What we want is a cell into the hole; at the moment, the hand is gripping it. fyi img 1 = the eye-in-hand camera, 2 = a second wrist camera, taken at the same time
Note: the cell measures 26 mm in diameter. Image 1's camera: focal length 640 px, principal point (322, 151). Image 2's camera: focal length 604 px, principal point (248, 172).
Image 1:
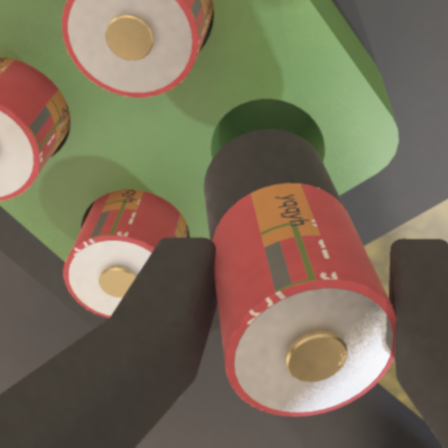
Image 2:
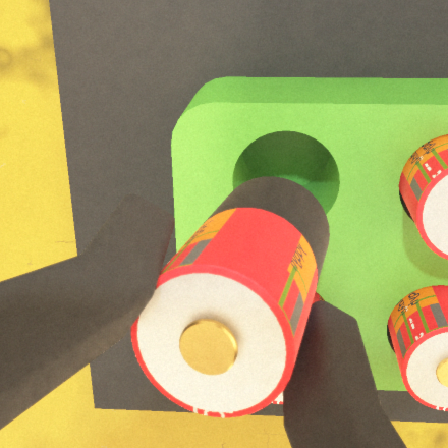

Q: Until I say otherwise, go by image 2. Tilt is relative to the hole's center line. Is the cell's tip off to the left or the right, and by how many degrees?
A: The right, 10°

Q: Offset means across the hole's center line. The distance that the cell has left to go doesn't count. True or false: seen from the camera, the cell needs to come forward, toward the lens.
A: True

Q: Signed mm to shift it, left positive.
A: -2.7 mm

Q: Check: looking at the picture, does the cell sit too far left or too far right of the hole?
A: Too far left

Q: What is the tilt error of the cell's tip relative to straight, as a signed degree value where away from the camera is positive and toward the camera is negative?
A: +4°

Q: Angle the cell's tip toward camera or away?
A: toward

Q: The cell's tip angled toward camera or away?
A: away
